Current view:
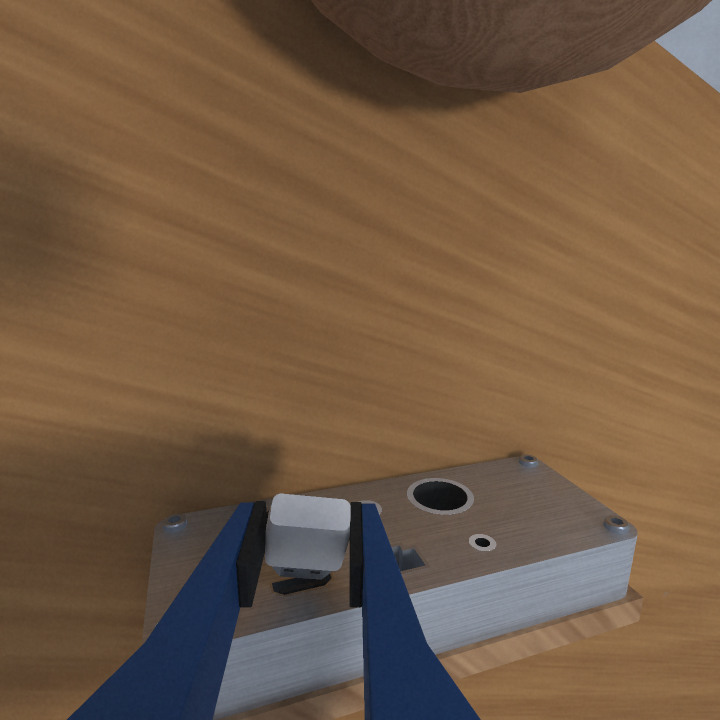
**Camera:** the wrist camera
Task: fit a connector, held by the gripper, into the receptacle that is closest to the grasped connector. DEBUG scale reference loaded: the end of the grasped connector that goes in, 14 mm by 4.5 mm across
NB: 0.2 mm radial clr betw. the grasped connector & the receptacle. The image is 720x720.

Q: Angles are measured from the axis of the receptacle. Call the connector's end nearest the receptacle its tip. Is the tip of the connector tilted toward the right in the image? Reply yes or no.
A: no
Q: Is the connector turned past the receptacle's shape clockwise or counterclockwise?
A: clockwise
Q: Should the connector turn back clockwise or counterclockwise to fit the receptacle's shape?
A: counterclockwise
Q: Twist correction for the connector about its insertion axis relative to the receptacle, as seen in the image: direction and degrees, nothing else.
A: counterclockwise 17°
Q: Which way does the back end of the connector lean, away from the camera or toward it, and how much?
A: Toward the camera, 30 degrees.
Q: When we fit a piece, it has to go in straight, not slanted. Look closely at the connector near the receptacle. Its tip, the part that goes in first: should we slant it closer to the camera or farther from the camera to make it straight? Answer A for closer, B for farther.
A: A
